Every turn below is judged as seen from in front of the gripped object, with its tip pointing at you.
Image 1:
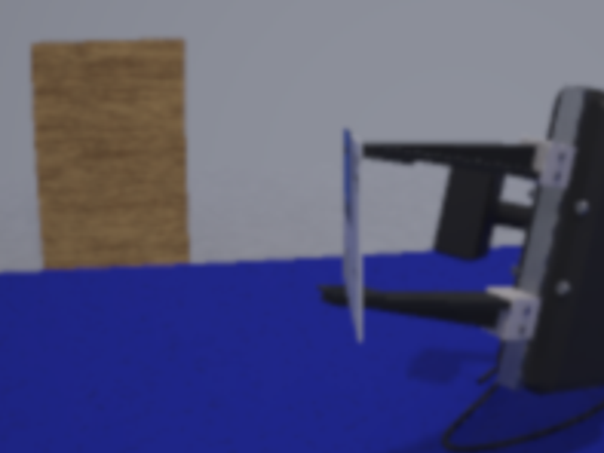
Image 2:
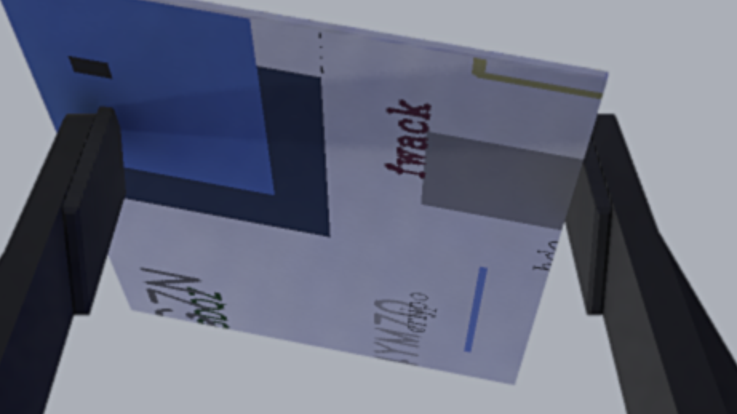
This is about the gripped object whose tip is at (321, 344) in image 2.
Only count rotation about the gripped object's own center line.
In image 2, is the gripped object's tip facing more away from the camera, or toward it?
away
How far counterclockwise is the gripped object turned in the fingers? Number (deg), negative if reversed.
+11
